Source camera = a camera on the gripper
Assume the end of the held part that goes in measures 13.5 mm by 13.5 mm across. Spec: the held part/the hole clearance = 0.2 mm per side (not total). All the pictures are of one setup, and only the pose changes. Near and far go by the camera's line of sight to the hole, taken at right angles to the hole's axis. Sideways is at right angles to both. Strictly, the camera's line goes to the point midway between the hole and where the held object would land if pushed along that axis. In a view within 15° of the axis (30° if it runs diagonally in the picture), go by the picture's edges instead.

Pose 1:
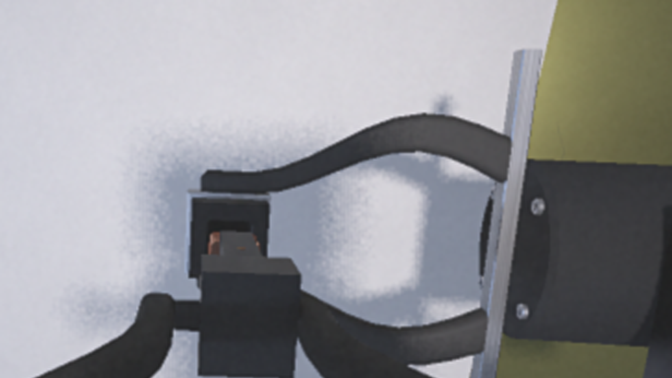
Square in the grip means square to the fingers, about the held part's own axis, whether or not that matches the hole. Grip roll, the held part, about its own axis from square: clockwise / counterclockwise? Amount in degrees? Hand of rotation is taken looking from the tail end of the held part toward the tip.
0 degrees

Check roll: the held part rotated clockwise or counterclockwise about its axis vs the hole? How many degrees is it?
0 degrees

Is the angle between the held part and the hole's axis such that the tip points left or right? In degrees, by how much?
0 degrees

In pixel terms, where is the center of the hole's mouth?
(229,242)

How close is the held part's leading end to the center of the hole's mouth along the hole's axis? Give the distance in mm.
Unclear from nearly end-on: probably 16 to 37 mm. A side view would settle it.

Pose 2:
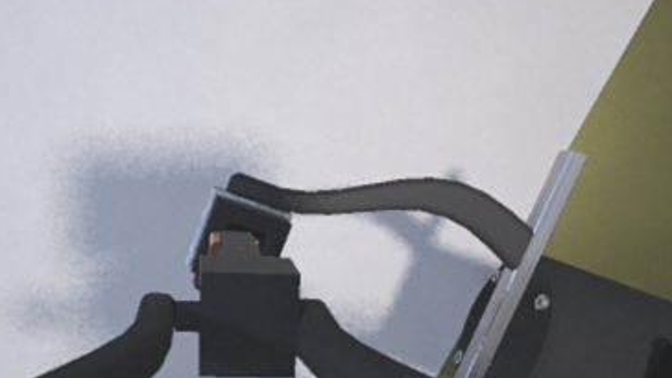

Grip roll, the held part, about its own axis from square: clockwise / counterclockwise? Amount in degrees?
Counterclockwise, 1 degree

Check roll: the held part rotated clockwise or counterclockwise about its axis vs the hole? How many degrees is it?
Counterclockwise, 18 degrees

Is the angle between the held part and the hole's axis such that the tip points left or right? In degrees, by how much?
Right, 1 degree

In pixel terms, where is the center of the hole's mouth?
(241,249)

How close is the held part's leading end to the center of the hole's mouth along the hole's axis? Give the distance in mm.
Unclear from nearly end-on: probably 13 to 34 mm. A side view would settle it.

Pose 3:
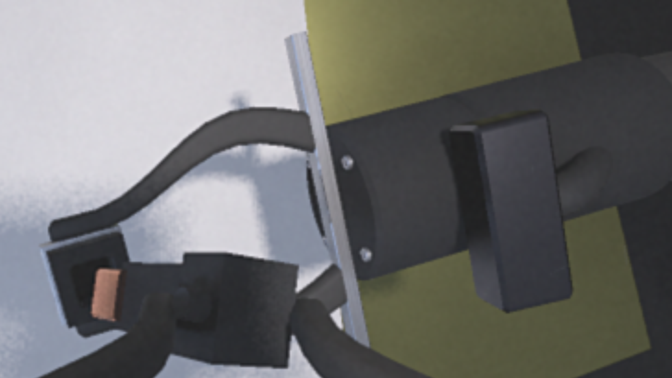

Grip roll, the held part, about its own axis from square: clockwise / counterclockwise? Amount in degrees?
Clockwise, 6 degrees

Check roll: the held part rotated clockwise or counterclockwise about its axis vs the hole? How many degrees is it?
Clockwise, 25 degrees

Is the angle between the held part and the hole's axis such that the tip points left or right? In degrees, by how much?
Left, 17 degrees

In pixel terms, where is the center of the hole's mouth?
(96,281)

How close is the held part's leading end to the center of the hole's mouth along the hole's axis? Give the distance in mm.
Unclear from nearly end-on: probably 28 to 51 mm. A side view would settle it.

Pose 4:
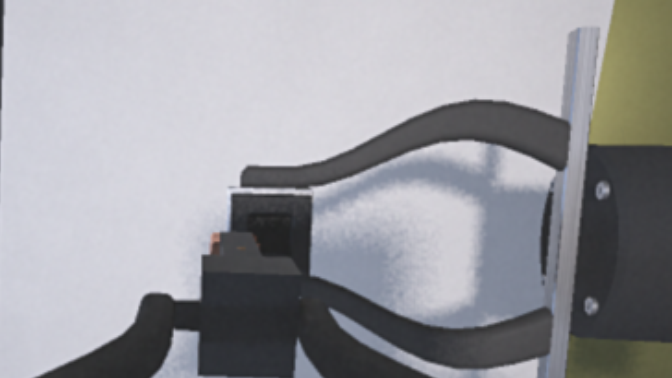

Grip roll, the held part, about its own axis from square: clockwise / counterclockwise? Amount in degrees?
0 degrees

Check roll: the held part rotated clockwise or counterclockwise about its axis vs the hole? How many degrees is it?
Clockwise, 1 degree

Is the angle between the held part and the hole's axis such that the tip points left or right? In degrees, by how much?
Left, 4 degrees

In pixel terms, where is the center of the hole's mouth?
(270,236)

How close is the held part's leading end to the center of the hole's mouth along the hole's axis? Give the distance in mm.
Unclear from nearly end-on: probably 10 to 31 mm. A side view would settle it.

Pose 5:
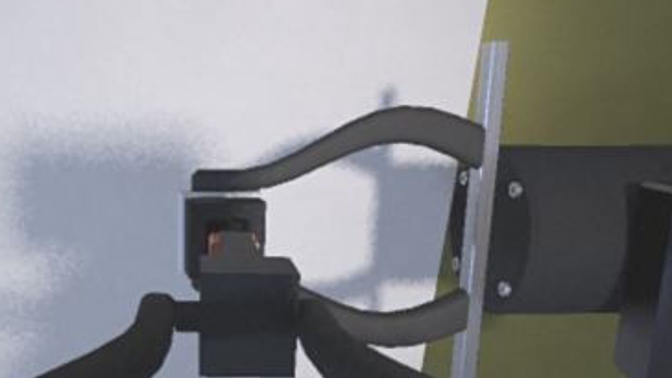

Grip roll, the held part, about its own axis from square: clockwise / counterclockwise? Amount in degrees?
Counterclockwise, 1 degree

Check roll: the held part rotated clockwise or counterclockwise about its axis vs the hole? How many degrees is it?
Clockwise, 1 degree

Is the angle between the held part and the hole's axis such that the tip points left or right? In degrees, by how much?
Right, 8 degrees

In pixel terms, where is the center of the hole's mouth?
(227,241)

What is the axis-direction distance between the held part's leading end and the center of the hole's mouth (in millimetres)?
19.5 mm

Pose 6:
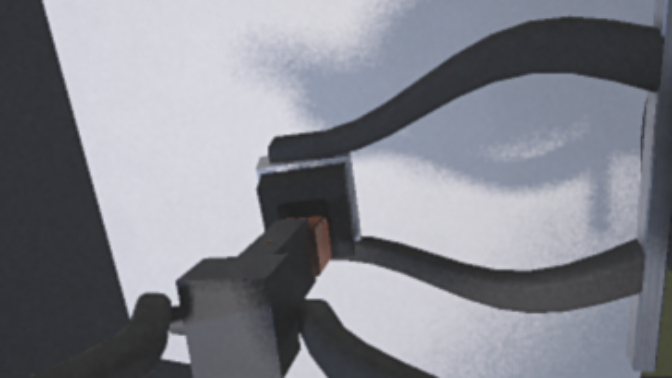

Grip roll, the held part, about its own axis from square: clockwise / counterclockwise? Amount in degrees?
Counterclockwise, 13 degrees

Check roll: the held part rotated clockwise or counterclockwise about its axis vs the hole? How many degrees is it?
Counterclockwise, 1 degree

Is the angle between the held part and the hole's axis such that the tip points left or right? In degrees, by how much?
Right, 12 degrees

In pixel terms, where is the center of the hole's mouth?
(305,223)

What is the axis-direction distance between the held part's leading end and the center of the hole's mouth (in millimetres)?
6.5 mm

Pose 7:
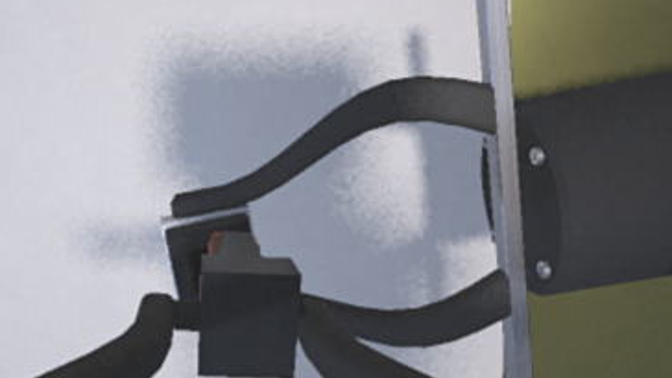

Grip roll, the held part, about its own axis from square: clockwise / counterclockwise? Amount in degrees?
0 degrees

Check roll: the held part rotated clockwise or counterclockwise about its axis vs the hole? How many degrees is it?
Clockwise, 14 degrees

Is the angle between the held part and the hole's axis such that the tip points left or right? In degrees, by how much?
Right, 1 degree

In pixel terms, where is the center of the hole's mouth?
(215,269)

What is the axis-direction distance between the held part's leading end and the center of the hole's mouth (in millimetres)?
1.7 mm

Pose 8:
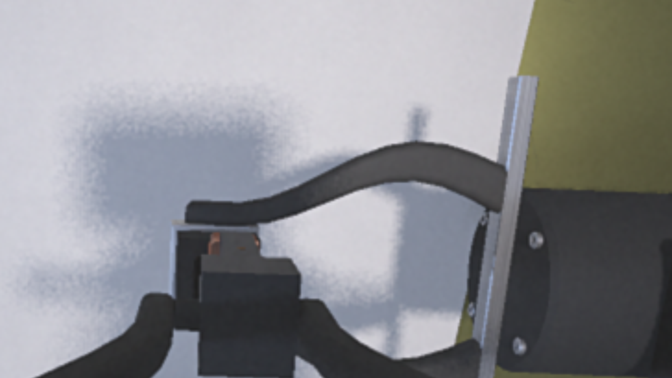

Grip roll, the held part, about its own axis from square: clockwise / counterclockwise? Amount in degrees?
0 degrees

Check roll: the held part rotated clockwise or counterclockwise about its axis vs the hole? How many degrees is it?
0 degrees

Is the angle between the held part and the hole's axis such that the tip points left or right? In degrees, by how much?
Right, 3 degrees

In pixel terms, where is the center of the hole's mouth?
(217,279)

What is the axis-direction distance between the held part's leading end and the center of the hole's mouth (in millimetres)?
4.8 mm
